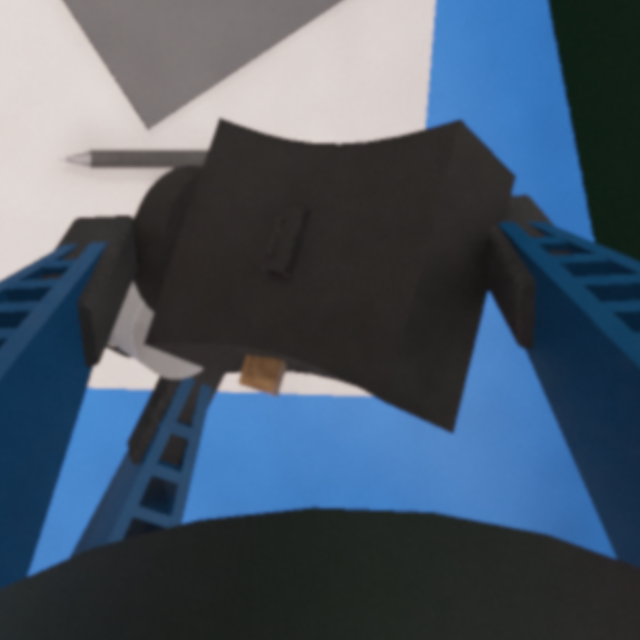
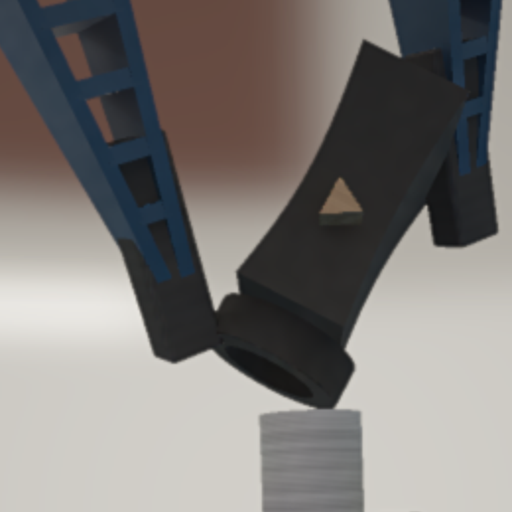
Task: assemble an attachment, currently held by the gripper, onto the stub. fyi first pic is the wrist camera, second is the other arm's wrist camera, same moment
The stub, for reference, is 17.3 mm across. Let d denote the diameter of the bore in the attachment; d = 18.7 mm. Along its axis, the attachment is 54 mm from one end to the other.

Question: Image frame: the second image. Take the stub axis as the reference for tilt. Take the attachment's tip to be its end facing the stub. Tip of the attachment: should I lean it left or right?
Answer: Right.
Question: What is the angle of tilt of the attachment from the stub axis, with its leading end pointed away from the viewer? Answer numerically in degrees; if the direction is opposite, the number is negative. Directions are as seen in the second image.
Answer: -8
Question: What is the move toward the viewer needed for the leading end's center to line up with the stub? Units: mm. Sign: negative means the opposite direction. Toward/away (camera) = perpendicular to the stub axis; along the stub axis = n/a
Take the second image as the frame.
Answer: 15.8
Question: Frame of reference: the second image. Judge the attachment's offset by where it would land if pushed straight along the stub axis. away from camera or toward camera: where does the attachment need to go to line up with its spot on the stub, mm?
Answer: toward camera, 15.8 mm
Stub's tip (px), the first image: (178, 333)
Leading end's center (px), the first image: (186, 243)
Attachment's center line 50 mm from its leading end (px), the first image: (431, 276)
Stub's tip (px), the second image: (310, 413)
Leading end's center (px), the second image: (268, 372)
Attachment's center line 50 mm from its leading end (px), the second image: (391, 145)
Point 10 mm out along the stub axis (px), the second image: (308, 354)
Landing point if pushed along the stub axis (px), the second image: (270, 421)
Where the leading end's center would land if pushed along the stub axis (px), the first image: (174, 241)
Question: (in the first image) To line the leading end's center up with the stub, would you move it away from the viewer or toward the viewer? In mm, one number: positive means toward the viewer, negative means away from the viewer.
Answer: -6.1
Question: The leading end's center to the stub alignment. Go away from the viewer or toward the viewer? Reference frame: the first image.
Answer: Away
